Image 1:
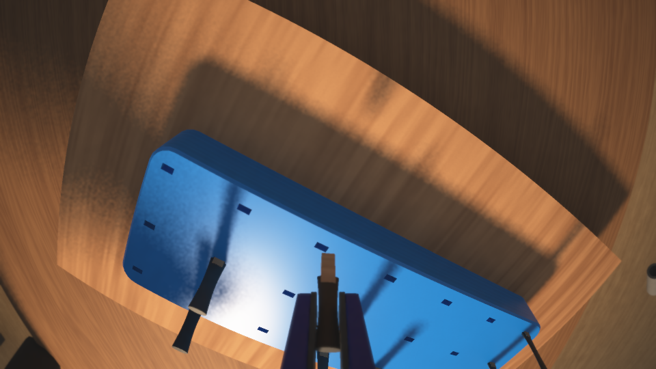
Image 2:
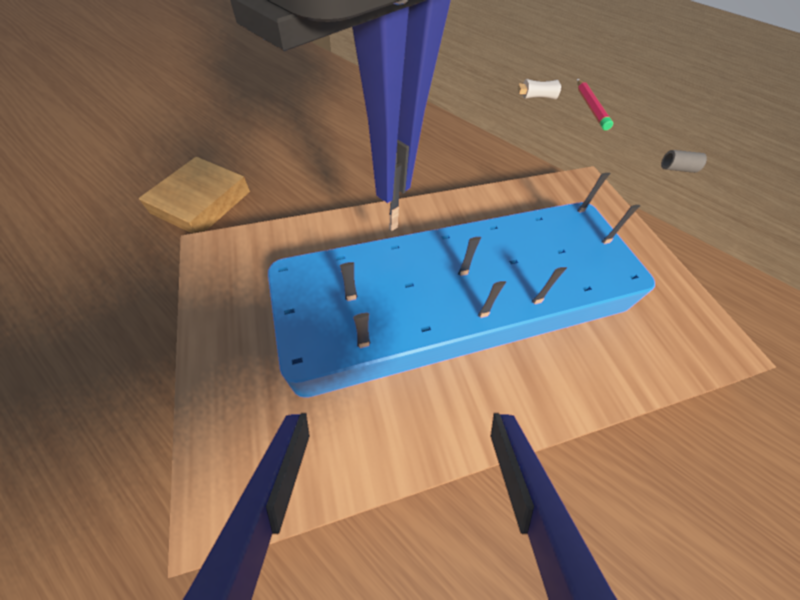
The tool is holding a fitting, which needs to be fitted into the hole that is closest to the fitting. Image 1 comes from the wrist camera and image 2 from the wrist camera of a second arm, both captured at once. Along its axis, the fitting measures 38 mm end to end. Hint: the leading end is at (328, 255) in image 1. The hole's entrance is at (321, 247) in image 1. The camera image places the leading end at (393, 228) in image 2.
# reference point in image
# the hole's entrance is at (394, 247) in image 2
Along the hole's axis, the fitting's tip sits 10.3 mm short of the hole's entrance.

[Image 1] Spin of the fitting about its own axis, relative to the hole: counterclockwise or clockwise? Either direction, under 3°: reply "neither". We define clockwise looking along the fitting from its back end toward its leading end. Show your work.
Across its leading end, its midline runs from (321, 255) to (334, 256)
Matched to the hole, that would run from (322, 252) to (333, 258)
So it's rolled about 24° counterclockwise
So: counterclockwise

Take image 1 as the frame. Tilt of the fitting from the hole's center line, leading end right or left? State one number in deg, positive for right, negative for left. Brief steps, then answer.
Leading end at (328, 255)
30 mm back along its center line: (328, 325)
If it were straight, that would be at (328, 325)
The difference has a component of 0.0 px right
At about 4.05 px/mm, that's 0.0 / 4.05 = 0.0 mm
Its back end leans asin(0.0 / 30) = 0° that way
So: 0

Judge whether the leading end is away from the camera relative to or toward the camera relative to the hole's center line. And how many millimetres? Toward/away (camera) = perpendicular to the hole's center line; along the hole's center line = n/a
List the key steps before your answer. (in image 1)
Image 1: leading end at (328, 255), hole at (321, 247)
Image 2: leading end at (393, 228), hole at (394, 247)
Let g be the gap along the axis, d the offset away from image 1's camera, and s the offset to the right in image 1
s ≈ 2.2 mm
In image 1 it looks 2.6 mm out along the axis: 0.57 g + 0.82 d - 0.01 s = 2.6
In image 2 it looks 9.9 mm out along the axis: 0.65 g - 0.51 d + 0.56 s = 9.9
Solving: g = 10.3 mm, d = -3.9 mm
So: 3.9 mm toward

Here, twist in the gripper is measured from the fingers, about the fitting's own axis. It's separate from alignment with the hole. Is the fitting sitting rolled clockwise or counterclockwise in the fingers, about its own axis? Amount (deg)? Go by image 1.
6° clockwise

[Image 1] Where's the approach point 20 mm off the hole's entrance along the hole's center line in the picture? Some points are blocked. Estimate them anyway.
(320, 284)

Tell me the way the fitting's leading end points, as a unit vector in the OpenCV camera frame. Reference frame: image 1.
[0.00, -0.41, 0.91]

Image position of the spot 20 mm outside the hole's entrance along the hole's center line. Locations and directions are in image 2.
(396, 220)

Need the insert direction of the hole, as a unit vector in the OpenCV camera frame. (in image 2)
[-0.05, 0.53, 0.85]

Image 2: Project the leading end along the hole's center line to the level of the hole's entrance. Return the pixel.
(392, 241)

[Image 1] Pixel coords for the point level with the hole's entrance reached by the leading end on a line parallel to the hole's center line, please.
(328, 238)

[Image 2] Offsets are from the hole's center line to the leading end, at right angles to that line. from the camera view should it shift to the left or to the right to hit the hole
to the right

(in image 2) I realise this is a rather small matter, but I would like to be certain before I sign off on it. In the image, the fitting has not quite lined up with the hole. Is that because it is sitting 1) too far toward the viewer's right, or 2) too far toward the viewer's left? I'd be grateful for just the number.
2
